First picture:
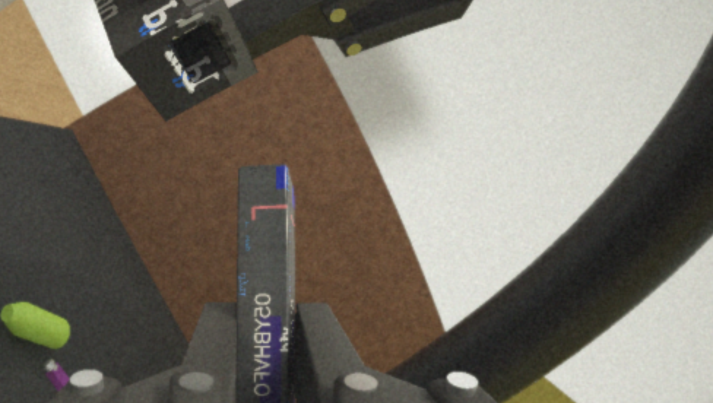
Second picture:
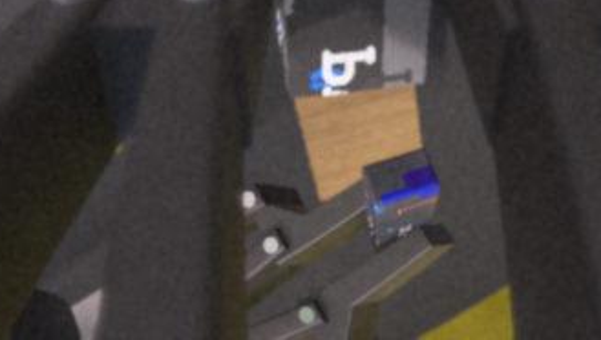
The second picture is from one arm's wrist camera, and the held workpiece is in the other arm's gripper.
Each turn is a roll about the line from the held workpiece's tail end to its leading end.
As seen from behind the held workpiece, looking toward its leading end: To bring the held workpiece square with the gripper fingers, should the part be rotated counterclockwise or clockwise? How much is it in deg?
Clockwise, 11°
